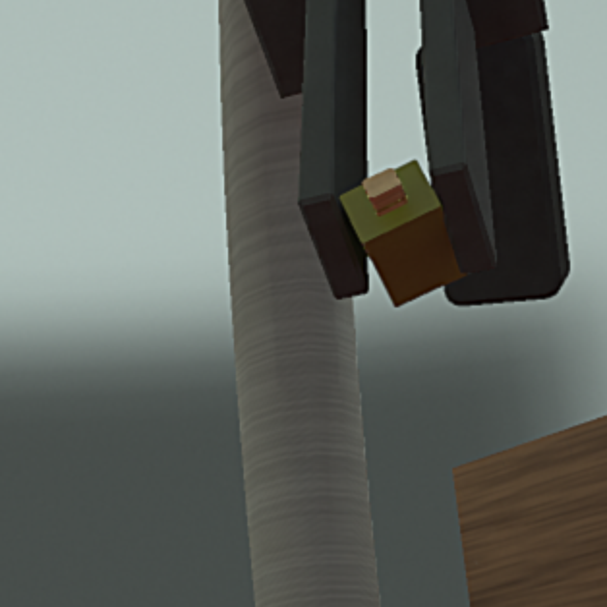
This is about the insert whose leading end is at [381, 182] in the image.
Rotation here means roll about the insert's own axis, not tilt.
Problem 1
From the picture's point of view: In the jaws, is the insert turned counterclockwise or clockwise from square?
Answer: counterclockwise
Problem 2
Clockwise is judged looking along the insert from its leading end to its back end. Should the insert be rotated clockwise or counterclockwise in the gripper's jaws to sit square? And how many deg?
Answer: 16° clockwise
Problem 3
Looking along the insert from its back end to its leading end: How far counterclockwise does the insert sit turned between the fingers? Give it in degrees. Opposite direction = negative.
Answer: -16
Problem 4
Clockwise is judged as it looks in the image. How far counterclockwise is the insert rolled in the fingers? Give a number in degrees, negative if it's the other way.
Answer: 16
